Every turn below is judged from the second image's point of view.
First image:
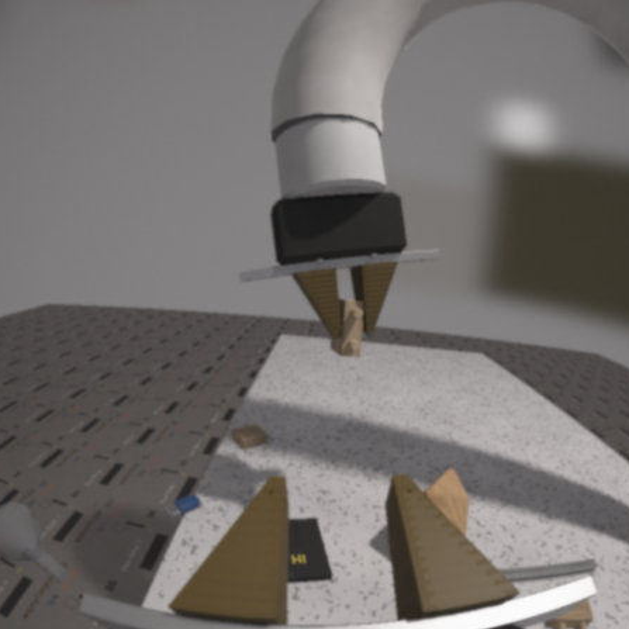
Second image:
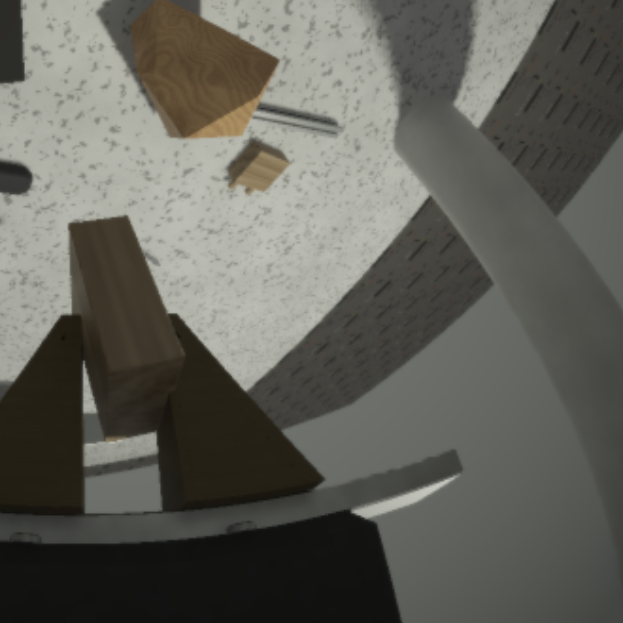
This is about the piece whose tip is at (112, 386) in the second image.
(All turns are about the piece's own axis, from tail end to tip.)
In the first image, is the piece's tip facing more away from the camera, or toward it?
Toward
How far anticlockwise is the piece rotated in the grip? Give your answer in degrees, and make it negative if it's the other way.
11.9
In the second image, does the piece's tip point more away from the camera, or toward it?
Away
